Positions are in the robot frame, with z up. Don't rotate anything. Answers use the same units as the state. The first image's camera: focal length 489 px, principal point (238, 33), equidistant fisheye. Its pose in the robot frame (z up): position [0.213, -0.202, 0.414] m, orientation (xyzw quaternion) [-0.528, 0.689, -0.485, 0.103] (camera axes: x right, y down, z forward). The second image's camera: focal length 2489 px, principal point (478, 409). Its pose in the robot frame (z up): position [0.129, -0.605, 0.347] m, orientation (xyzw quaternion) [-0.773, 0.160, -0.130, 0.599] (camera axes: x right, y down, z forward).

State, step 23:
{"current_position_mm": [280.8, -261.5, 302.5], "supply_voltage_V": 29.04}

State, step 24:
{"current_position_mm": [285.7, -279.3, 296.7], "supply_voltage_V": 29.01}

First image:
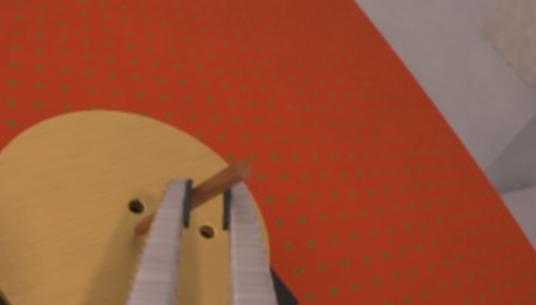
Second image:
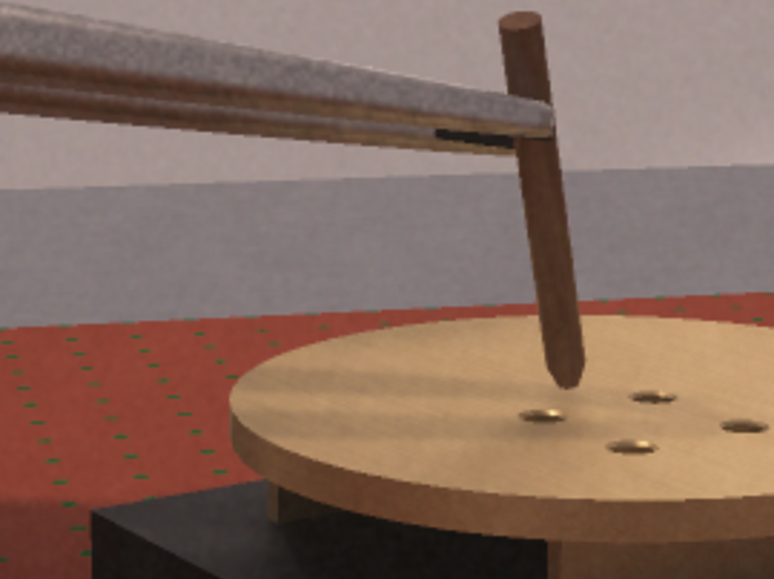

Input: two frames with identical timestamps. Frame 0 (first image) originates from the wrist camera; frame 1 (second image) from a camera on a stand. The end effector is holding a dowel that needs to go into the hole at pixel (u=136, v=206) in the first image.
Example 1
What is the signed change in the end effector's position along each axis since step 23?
[4.9, -17.8, -5.8]

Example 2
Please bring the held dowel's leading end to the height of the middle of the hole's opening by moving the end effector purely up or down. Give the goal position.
[285.7, -279.3, 294.3]
